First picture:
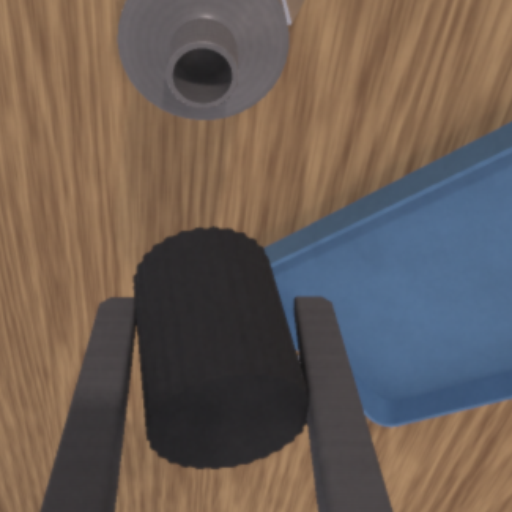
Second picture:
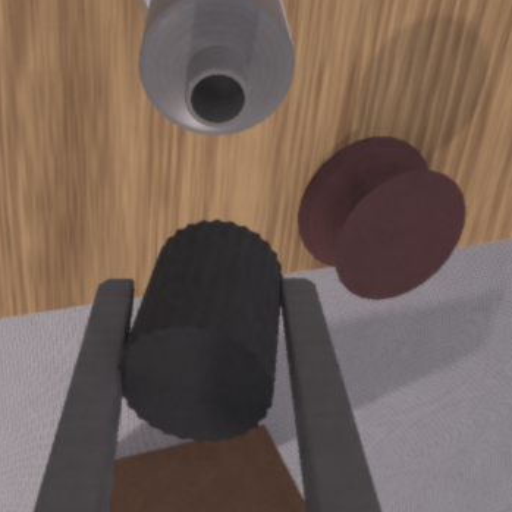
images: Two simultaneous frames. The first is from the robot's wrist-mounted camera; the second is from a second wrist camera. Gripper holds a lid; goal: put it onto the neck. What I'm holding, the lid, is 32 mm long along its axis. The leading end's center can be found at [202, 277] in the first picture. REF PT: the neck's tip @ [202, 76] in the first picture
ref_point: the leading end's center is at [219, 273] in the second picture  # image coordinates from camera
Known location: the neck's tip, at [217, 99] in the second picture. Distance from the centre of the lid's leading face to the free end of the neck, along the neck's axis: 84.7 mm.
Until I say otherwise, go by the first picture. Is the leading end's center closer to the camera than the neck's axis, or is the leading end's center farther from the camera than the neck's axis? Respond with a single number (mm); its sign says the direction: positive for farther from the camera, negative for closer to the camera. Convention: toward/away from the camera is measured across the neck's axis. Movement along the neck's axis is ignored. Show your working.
The first picture: leading end at [202, 277], neck at [202, 76]
The second picture: leading end at [219, 273], neck at [217, 99]
Let g be the gap along the axis, d the offset away from the first picture's camera, and s the offset to the right in the first picture
s ≈ 1.2 mm
In the first picture it looks 38.1 mm out along the axis: 0.42 g + 0.91 d - 0.01 s = 38.1
In the second picture it looks 36.2 mm out along the axis: 0.46 g - 0.89 d - 0.07 s = 36.2
Solving: g = 84.5 mm, d = 2.9 mm
Answer: 2.9
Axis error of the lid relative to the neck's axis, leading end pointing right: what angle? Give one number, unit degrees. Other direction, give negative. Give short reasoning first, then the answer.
Leading end at [202, 277]
30 mm back along its center line: [228, 414]
If it were straight, that would be at [199, 404]
The difference has a component of 29.0 px right
At about 6.3 px/mm, that's 29.0 / 6.3 = 4.6 mm
Its tail end leans asin(4.6 / 30) = 9° that way, so its leading end points left
Answer: -9
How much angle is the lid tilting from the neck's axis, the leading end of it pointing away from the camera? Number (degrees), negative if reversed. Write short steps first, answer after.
If it were straight, the lid would be seen about 41° from end-on
It's seen about 47° from end-on
Its tail end leans 47 - 41 = 6° farther from the camera, so its leading end points closer to the camera
Answer: -6
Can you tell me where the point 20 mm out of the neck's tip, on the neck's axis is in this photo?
[201, 108]
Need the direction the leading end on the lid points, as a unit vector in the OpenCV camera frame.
[-0.16, -0.64, 0.75]
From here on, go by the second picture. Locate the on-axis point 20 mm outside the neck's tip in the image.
[219, 130]
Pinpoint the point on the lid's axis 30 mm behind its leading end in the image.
[196, 378]
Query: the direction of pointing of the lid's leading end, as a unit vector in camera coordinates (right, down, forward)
[0.13, -0.48, 0.87]
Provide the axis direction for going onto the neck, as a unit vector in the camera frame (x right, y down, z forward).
[-0.02, -0.57, 0.82]
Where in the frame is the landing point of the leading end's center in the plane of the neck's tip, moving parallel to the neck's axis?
[214, 91]
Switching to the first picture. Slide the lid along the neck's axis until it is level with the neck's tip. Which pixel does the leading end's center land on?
[206, 84]
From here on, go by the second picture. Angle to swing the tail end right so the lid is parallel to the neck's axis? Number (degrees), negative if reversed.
8
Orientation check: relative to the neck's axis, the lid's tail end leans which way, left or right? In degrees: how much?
Left, 8°
